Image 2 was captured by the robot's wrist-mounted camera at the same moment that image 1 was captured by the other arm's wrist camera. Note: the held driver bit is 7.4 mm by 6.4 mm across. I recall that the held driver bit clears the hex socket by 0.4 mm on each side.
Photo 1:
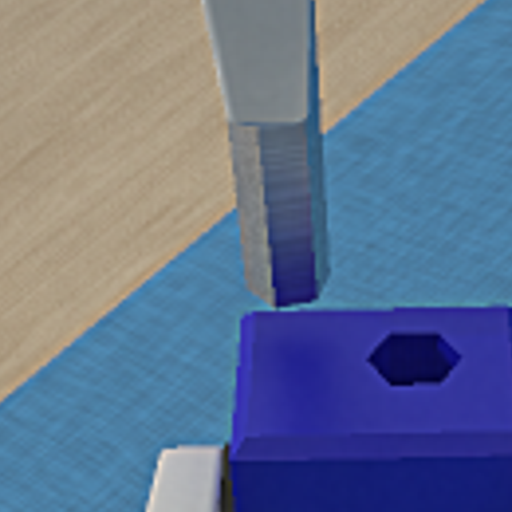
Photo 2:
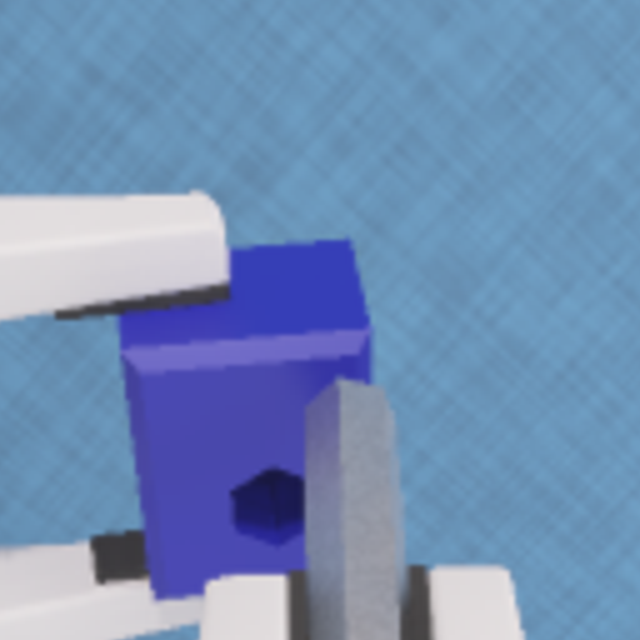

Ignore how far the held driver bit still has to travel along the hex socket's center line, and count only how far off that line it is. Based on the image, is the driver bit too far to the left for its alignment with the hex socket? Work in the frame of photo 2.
No

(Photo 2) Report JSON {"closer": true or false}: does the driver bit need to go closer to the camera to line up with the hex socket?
{"closer": false}

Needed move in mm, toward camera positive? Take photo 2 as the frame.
-10 mm

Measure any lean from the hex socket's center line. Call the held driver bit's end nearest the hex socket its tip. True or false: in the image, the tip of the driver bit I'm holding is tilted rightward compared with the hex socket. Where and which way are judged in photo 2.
True

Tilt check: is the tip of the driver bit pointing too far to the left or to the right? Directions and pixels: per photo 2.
right

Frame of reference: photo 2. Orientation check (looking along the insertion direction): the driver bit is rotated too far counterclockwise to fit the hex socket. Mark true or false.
True
